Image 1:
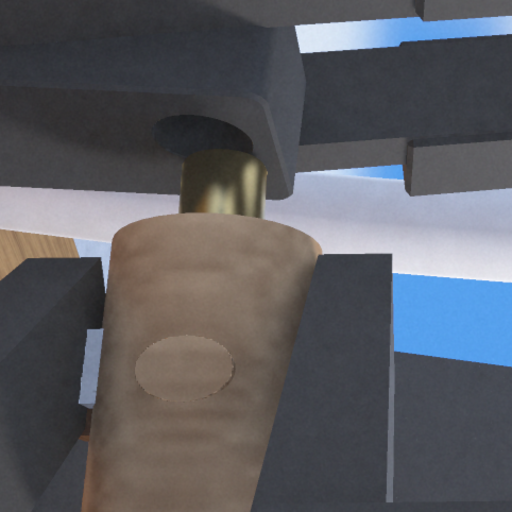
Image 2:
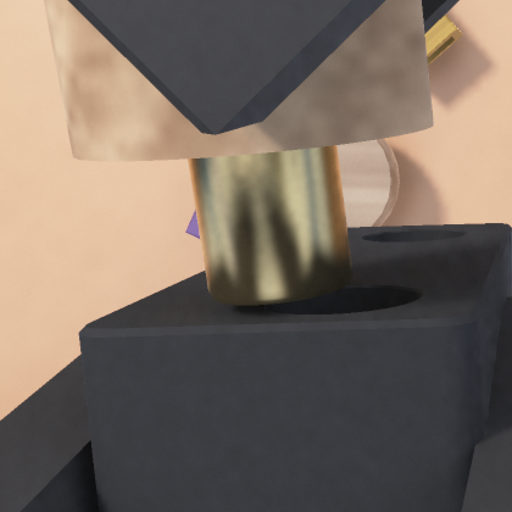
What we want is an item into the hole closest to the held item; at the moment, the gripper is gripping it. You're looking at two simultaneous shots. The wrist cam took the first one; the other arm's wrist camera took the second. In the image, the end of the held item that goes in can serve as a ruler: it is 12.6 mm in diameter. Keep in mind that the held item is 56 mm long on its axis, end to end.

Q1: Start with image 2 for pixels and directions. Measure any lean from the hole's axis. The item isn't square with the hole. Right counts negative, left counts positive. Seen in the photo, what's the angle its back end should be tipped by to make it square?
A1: -3.2°

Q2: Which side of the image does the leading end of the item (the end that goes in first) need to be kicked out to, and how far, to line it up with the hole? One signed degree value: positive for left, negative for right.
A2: 3.2°

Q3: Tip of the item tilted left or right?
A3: Right

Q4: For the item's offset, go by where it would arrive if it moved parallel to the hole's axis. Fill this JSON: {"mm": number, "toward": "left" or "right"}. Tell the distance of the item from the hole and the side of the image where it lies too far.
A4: {"mm": 5.3, "toward": "left"}

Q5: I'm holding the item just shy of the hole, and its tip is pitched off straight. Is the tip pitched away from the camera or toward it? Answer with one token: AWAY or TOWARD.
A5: AWAY

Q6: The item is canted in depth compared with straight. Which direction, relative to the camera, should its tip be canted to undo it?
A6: Toward the camera

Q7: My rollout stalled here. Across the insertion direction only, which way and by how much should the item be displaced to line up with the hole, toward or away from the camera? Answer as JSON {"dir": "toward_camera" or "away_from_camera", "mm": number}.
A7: {"dir": "away_from_camera", "mm": 1.4}
